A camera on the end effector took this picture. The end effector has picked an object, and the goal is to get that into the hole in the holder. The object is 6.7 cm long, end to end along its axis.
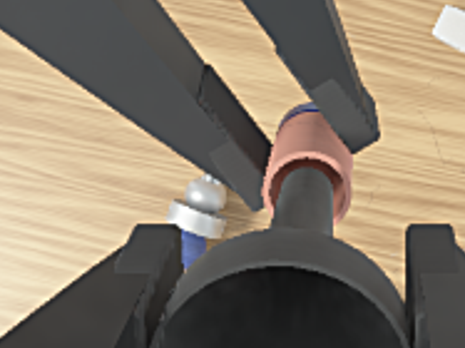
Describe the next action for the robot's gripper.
It's lined up and straight, so guide it straight in.
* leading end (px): [306, 191]
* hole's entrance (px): [307, 193]
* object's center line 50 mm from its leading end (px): [289, 319]
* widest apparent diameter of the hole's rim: 77 px
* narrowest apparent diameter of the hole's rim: 71 px
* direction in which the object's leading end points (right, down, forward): [0.00, -0.28, 0.96]
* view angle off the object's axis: 23°
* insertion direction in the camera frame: [0.00, -0.28, 0.96]
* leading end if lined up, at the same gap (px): [307, 195]
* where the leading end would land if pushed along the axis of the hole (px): [307, 188]
